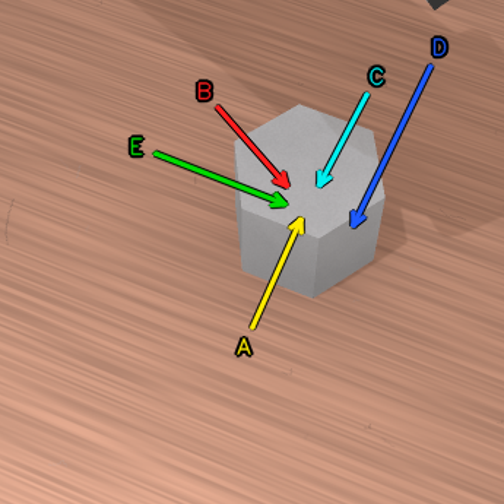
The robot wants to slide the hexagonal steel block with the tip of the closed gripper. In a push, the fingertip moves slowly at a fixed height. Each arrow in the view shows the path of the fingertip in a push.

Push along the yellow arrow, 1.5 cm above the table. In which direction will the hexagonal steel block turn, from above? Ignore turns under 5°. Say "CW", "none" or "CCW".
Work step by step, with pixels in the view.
The push goes from (252, 327) to (300, 219).
In the view, it goes mostly up.
The center of mass is at (306, 202). Projected to the push's height, it's at (305, 208).
The push's line passes through the center of mass.
Pushing up, through the center of mass, slides it with almost no turn.
Answer: none
